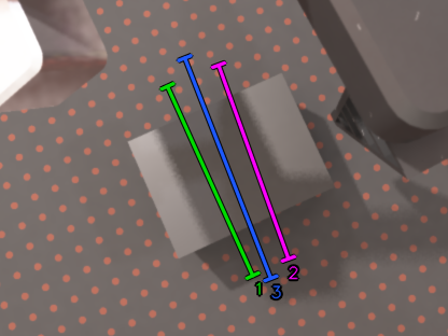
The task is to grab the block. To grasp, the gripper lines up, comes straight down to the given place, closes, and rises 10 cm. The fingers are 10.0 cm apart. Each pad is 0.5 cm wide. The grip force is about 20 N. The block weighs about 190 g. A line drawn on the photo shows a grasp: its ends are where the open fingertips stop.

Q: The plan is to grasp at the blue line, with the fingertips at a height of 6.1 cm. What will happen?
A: The fingers miss it, and close on air.
